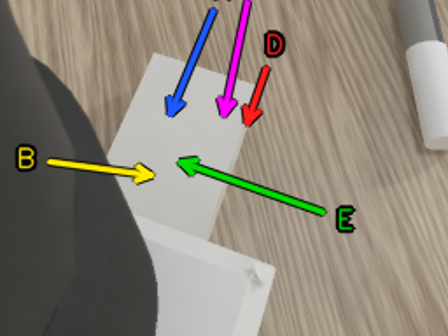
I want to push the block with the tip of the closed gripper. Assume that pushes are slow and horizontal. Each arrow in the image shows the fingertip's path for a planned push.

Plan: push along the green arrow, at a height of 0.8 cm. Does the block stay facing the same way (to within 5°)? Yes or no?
Yes
